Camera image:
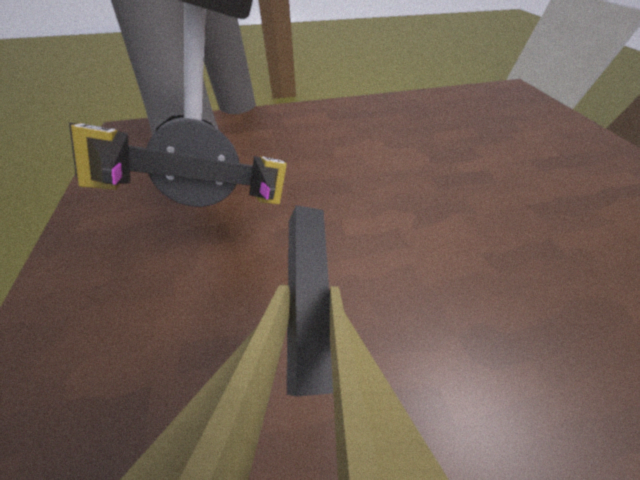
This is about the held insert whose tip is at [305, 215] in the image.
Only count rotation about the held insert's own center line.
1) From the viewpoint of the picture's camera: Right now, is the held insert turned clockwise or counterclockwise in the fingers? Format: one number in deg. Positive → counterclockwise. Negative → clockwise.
-19.8
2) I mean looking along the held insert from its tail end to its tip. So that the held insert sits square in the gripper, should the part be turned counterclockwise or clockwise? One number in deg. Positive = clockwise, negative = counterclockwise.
-19.8
